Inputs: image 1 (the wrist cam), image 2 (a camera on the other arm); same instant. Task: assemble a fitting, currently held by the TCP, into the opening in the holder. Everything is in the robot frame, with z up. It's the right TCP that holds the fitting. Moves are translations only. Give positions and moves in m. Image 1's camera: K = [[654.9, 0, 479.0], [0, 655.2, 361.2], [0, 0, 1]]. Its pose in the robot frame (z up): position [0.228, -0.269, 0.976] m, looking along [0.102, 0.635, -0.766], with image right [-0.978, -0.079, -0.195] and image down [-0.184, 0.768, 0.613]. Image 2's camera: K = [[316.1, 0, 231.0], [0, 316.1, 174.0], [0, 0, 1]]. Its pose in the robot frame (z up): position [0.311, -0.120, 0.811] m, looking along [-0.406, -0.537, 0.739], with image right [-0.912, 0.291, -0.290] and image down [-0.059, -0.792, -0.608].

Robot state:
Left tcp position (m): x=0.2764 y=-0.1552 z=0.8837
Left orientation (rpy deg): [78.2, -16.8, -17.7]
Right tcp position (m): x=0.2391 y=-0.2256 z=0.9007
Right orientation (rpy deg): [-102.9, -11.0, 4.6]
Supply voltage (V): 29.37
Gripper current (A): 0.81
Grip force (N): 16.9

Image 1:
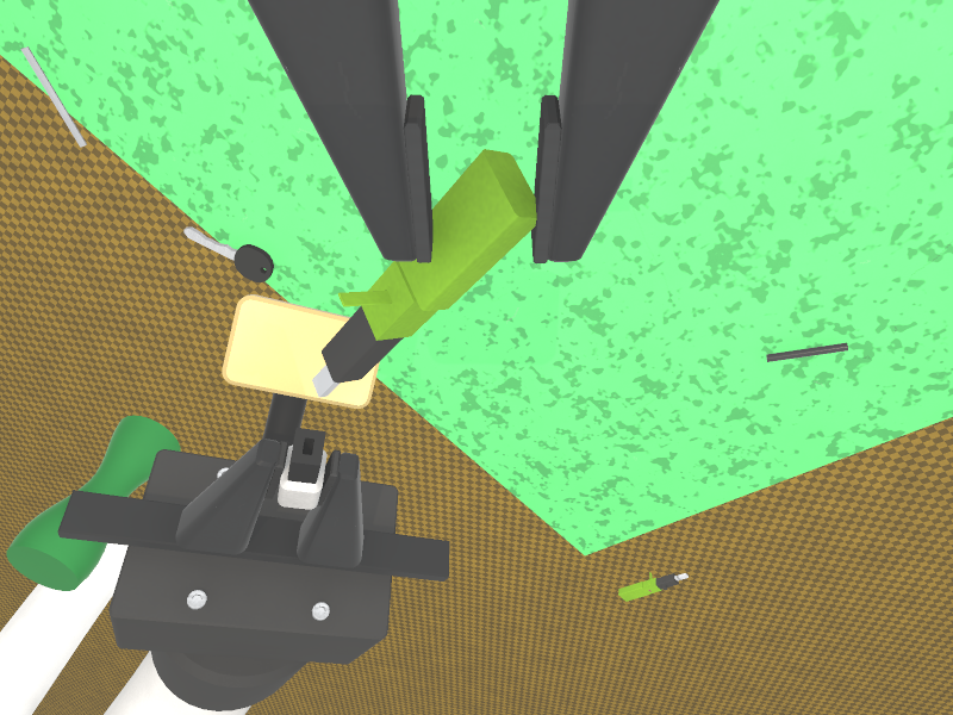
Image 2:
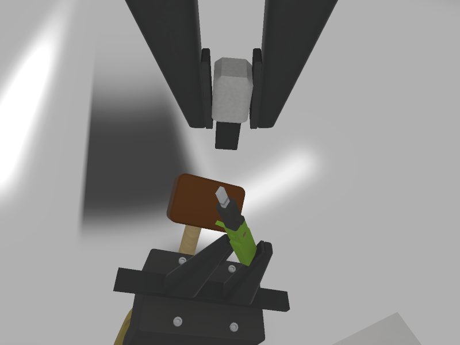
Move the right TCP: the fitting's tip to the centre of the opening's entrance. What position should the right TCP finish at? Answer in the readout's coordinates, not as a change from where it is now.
x=0.2475 y=-0.1985 z=0.8915
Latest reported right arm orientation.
[-102.9, -11.0, 4.6]
